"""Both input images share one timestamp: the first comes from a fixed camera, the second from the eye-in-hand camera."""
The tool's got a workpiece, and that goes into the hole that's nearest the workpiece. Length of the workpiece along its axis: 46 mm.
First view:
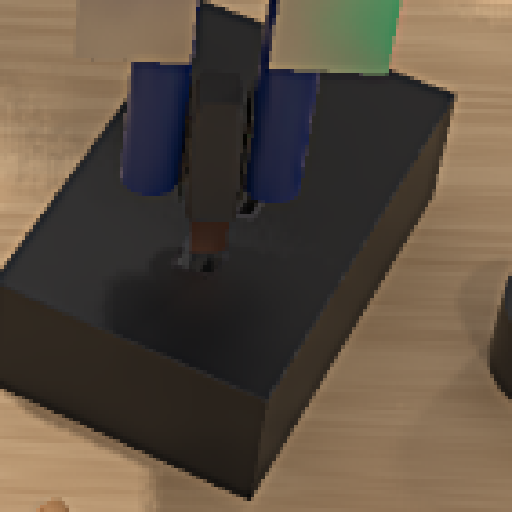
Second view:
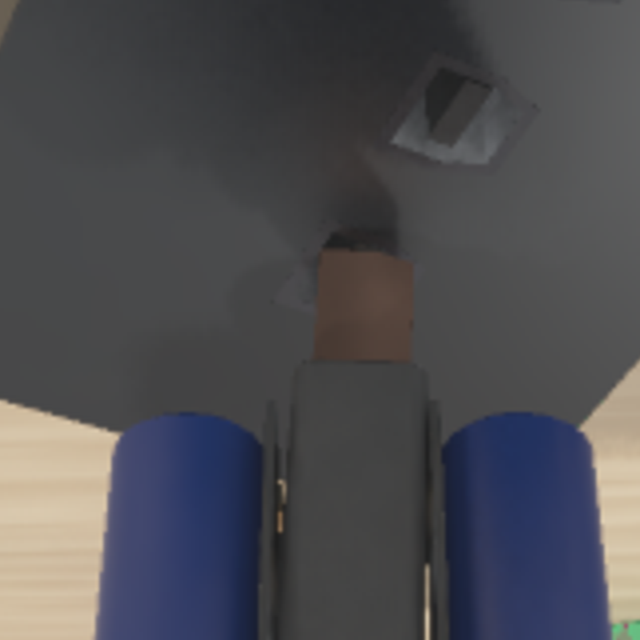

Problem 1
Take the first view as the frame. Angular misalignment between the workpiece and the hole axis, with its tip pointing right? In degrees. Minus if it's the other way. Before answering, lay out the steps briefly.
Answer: Tip at [207, 238]
30 mm back along its center line: [215, 142]
If it were straight, that would be at [221, 136]
The difference has a component of 5.4 px left
At about 5.21 px/mm, that's 5.4 / 5.21 = 1.0 mm
Its tail end leans asin(1.0 / 30) = 2° that way, so its tip points right
Answer: 2

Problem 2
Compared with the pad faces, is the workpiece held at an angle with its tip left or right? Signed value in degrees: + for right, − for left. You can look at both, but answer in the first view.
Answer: 2

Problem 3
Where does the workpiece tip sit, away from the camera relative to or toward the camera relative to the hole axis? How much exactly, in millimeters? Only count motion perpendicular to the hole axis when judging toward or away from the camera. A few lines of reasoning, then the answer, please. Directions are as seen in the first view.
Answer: The first view: tip at [207, 238], hole at [201, 257]
The second view: tip at [367, 283], hole at [353, 278]
Let g be the gap along the axis, d the offset away from the first view's camera, and s the offset to the right in the first view
s ≈ 0.8 mm
In the first view it looks 4.1 mm out along the axis: 0.67 g + 0.75 d = 4.1
In the second view it looks 0.3 mm out along the axis: 0.71 g - 0.7 d + 0.07 s = 0.3
Solving: g = 3.0 mm, d = 2.7 mm
Answer: away, 2.7 mm

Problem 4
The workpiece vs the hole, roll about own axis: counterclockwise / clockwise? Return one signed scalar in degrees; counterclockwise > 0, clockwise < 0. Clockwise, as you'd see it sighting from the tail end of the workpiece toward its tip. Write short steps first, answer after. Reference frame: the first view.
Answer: Across its tip, its midline runs from [189, 237] to [226, 238]
Matched to the hole, that would run from [191, 231] to [224, 244]
So it's rolled about 26° counterclockwise
Answer: 26

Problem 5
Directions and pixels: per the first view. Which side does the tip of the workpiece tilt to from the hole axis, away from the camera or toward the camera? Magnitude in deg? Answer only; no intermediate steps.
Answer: away, 4 degrees

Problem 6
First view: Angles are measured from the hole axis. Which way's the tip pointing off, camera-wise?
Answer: Away from the camera.
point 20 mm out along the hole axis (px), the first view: [209, 191]
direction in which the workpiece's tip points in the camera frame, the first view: [0.11, 0.66, 0.74]
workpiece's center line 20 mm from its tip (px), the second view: [357, 491]
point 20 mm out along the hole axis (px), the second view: [353, 471]
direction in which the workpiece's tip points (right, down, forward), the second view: [0.04, -0.86, 0.52]
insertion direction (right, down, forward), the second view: [-0.01, -0.82, 0.57]
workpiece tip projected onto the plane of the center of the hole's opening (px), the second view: [366, 255]
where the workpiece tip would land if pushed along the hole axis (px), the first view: [206, 248]
